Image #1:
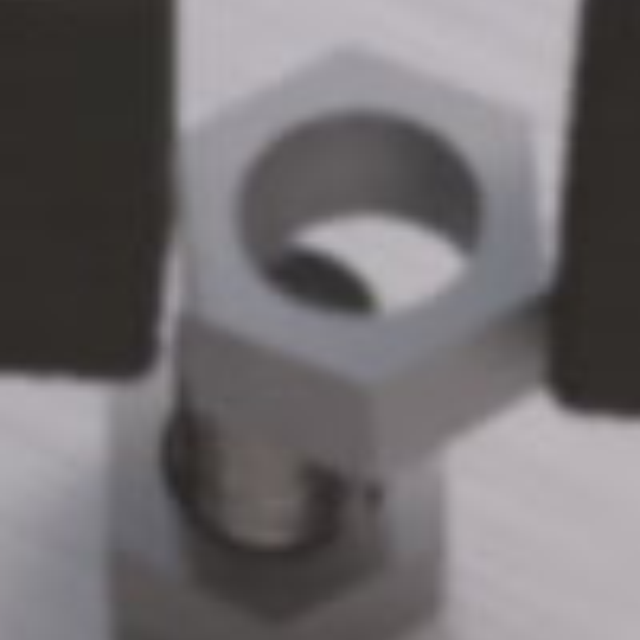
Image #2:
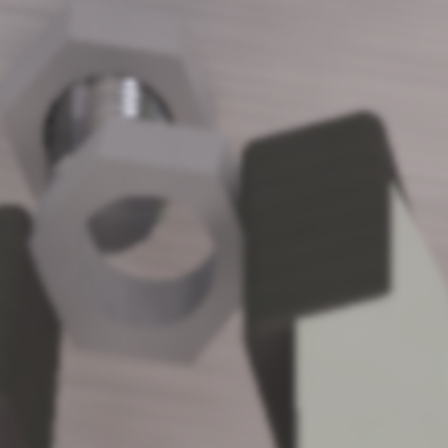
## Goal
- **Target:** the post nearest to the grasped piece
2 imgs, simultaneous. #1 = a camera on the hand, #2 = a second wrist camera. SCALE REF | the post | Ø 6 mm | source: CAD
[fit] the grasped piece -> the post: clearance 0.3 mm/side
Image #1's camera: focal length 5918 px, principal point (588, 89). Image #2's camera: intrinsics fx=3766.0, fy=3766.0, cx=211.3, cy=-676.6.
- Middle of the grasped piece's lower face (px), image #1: (364, 319)
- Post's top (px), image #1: (278, 328)
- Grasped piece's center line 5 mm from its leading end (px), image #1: (358, 213)
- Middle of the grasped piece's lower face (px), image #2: (154, 215)
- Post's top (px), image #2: (105, 203)
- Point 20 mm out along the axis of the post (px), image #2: (94, 426)
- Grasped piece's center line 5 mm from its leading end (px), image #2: (145, 260)
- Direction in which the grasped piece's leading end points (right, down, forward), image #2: [0.07, -0.19, 0.98]
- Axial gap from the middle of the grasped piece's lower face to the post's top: 2 mm
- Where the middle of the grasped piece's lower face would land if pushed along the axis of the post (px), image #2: (154, 199)
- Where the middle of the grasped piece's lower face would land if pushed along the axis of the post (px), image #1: (363, 347)
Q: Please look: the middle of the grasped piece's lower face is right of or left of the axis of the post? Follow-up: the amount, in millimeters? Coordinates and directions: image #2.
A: Right, 2 mm
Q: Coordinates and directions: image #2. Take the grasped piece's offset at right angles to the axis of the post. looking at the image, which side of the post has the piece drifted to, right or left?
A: right
